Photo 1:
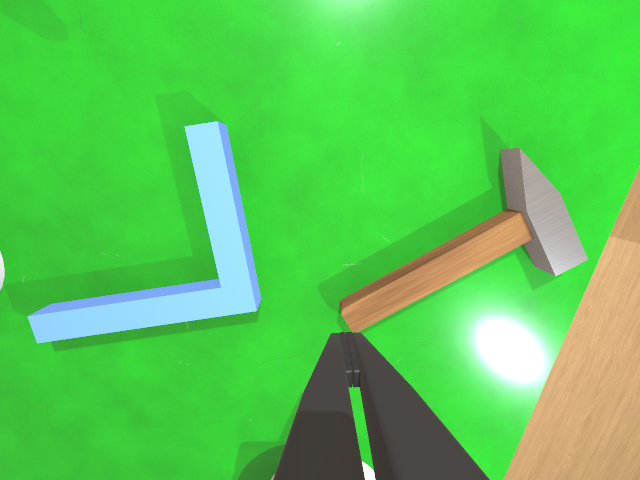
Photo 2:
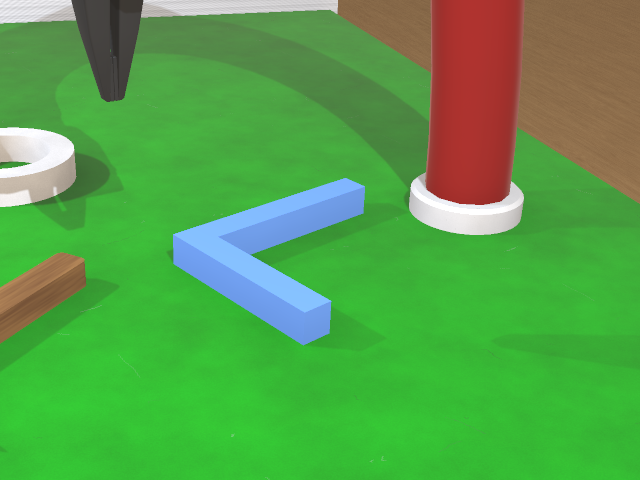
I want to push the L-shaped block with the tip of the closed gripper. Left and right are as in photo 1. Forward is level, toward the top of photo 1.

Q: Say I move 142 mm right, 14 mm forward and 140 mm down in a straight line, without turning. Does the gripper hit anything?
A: Yes
